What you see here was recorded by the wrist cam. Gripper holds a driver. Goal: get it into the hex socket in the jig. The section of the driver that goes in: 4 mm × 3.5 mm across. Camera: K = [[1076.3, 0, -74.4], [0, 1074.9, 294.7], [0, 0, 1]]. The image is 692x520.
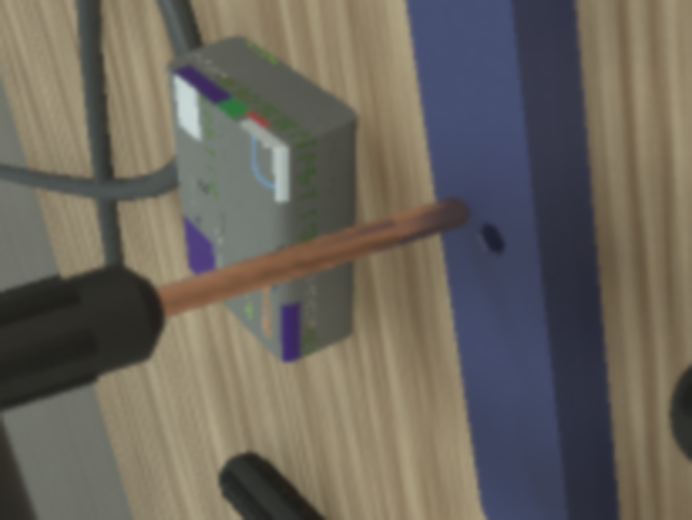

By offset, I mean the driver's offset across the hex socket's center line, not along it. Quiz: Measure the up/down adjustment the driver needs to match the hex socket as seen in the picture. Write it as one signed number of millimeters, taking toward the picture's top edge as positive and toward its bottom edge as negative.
-4.7 mm
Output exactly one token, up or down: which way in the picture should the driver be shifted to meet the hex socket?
down
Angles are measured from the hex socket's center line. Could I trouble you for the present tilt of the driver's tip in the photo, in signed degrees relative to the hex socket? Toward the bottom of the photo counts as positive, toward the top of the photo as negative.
+5.9°
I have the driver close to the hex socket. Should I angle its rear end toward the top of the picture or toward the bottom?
Bottom
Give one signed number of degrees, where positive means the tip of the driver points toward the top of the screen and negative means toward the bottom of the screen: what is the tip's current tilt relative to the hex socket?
-5.9
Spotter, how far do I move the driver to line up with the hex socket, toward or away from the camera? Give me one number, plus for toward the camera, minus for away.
+2.2 mm
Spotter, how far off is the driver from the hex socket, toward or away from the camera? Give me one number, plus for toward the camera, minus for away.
-2.2 mm
